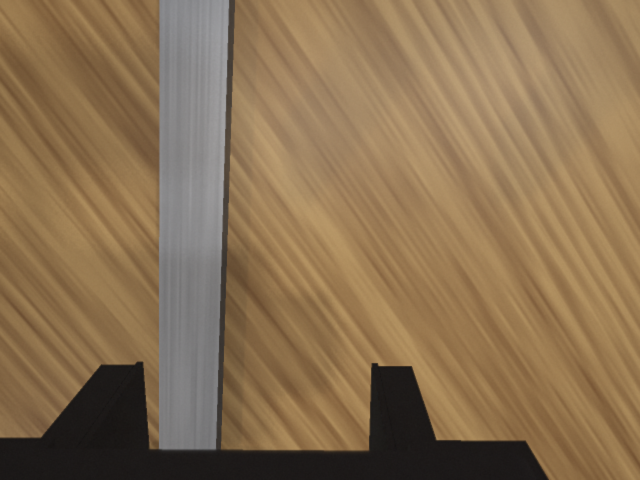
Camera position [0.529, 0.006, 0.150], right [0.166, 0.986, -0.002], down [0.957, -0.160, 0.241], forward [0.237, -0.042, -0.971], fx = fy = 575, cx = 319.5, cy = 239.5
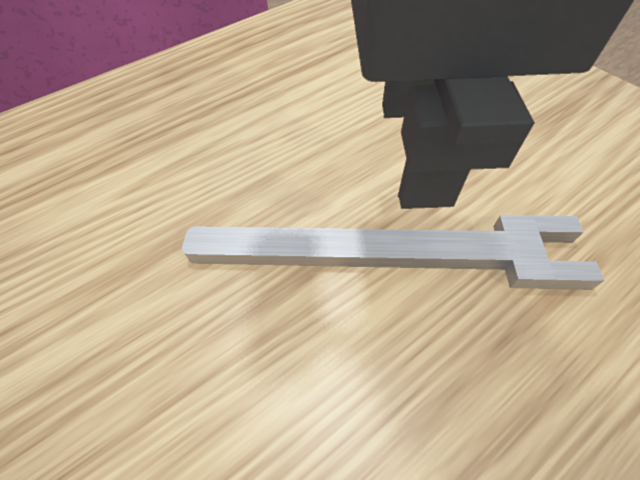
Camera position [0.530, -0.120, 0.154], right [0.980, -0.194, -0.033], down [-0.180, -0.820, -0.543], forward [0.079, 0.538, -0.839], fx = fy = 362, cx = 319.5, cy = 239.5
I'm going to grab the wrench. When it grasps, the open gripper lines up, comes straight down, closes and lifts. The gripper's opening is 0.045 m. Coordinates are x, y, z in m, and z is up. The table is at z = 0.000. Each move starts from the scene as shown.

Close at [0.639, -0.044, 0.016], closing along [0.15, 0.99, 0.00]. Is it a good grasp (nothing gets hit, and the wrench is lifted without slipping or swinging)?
No

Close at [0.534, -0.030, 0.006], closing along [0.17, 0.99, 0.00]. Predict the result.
It's held firmly, and lifts cleanly.

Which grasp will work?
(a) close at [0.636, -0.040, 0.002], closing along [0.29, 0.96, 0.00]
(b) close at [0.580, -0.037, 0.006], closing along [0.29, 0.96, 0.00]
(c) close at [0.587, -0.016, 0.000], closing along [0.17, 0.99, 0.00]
(b)

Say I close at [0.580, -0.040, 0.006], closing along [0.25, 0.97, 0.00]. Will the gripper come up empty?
No

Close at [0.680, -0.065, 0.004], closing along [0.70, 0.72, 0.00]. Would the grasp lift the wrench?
No.

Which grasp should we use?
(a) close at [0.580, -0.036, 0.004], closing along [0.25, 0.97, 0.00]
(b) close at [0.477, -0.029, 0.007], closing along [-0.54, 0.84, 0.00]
(a)

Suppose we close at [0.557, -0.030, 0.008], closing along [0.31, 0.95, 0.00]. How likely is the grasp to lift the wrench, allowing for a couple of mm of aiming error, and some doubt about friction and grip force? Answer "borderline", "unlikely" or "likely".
borderline
